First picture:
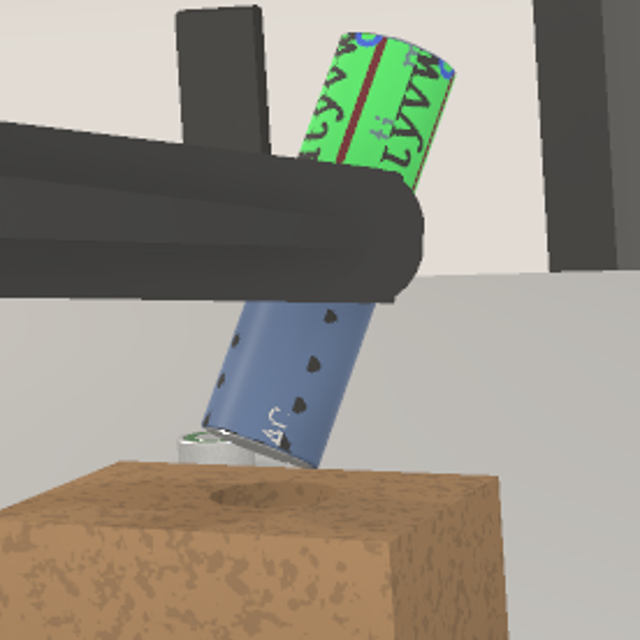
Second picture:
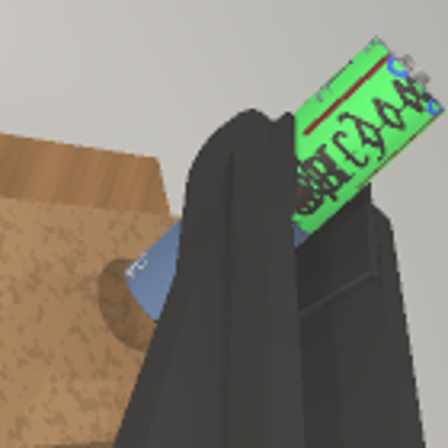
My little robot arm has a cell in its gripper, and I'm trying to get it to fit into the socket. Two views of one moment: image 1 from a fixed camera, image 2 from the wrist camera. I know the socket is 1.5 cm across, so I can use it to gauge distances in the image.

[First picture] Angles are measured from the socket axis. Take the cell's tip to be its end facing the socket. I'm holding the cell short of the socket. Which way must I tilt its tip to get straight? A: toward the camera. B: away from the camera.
B

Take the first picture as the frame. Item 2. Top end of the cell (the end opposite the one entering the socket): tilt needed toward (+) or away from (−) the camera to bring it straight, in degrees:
15°

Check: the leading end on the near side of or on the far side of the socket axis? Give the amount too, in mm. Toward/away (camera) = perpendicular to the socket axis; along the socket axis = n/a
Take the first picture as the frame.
1 mm to the near side

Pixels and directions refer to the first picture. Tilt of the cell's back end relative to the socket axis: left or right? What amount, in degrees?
23 deg right

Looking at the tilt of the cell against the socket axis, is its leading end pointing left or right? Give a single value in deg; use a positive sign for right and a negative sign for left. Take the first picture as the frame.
-23

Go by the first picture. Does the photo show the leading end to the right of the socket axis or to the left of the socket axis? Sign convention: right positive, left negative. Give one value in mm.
-1

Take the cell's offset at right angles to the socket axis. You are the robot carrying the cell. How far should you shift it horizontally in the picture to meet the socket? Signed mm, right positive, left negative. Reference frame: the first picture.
+1 mm
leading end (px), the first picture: (258, 449)
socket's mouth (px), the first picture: (274, 494)
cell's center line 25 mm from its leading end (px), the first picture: (329, 248)
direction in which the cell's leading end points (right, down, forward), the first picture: [-0.36, 0.92, -0.17]
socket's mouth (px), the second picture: (135, 304)
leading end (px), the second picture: (158, 304)
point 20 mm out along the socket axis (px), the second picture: (228, 260)
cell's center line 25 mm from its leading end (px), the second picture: (282, 192)
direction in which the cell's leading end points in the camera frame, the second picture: [-0.72, 0.67, 0.16]
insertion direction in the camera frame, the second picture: [-0.73, 0.41, 0.55]
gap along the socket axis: 6 mm
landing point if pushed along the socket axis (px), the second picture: (133, 316)
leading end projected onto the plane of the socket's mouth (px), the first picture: (261, 497)

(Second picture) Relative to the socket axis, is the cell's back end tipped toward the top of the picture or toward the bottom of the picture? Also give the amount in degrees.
16 deg up

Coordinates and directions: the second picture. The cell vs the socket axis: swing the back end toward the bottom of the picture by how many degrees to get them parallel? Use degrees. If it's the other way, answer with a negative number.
+16
